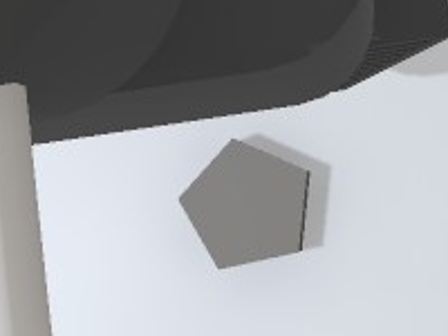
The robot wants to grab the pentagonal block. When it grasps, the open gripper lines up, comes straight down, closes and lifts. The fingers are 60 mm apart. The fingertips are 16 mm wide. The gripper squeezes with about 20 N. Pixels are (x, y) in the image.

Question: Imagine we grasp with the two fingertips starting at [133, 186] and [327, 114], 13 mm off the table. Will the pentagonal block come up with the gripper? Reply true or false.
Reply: false
